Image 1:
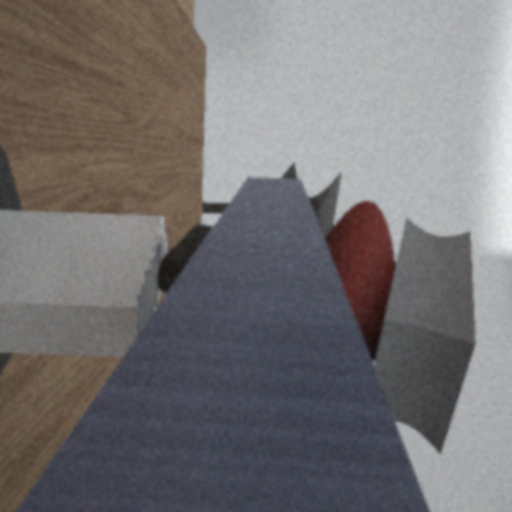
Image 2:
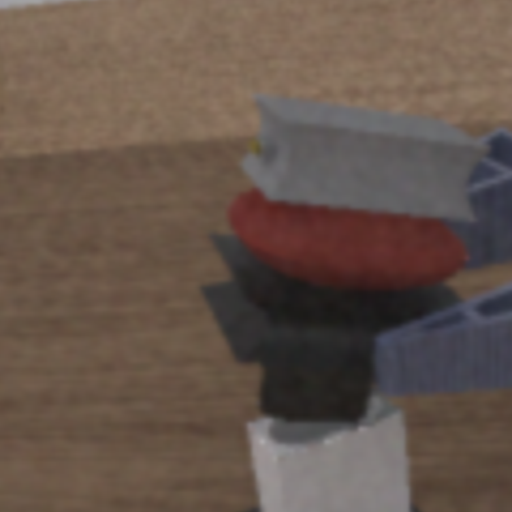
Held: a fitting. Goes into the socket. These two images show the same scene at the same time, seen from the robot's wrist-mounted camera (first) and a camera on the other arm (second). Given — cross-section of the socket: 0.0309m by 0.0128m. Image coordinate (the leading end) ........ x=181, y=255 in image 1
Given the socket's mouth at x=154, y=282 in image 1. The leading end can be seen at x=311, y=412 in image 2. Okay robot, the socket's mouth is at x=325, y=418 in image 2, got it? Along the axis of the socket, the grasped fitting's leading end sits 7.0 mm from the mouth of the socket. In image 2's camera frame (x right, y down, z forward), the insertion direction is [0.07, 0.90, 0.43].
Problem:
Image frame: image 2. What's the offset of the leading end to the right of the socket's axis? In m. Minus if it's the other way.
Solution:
-0.003
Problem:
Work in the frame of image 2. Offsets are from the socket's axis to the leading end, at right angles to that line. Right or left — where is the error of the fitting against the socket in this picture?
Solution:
Left
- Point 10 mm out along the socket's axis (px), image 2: x=321, y=386
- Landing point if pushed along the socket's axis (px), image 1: x=156, y=254
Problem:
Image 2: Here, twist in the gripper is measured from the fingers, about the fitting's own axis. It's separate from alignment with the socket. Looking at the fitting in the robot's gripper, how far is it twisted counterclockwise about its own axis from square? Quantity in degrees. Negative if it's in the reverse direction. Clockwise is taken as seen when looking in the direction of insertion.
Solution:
-10
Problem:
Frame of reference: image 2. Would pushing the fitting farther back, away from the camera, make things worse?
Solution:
No
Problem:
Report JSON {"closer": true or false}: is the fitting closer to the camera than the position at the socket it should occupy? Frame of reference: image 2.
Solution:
{"closer": true}
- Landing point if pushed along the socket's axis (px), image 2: x=314, y=434
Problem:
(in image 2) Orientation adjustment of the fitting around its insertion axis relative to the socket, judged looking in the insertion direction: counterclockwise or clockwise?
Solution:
counterclockwise
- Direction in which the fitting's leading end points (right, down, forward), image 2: [-0.20, 0.94, 0.28]
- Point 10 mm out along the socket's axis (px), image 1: x=189, y=283
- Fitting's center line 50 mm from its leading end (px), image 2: x=347, y=230
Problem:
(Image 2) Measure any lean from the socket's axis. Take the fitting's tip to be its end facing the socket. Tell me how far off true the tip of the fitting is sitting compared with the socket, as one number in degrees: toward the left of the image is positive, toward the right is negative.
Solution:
16°
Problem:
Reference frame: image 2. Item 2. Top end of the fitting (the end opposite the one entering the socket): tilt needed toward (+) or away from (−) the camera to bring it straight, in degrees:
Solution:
7°
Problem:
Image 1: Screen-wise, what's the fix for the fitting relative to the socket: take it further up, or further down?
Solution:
Take it further down on the screen.
